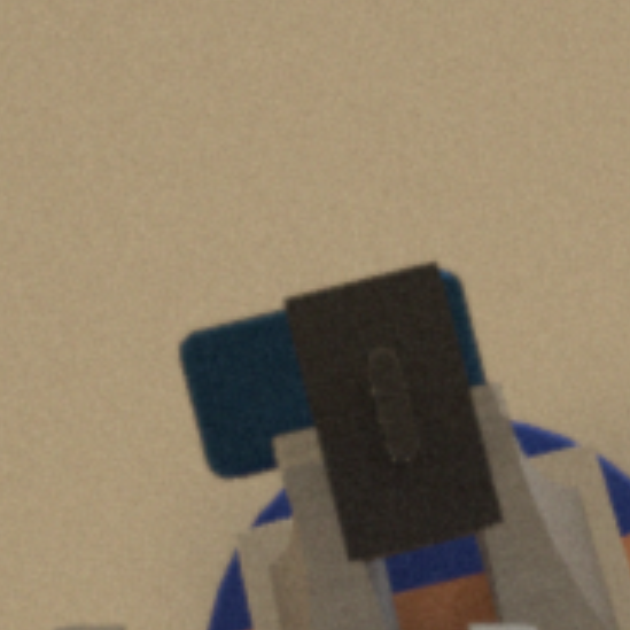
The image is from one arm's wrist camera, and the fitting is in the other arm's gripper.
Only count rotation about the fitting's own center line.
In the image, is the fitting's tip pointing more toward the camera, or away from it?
toward

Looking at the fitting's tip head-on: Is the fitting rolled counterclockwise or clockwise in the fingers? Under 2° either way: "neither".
neither

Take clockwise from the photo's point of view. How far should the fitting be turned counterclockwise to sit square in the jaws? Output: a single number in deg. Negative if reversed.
0

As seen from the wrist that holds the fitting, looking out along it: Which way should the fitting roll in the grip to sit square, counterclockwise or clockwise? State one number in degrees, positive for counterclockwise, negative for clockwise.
0
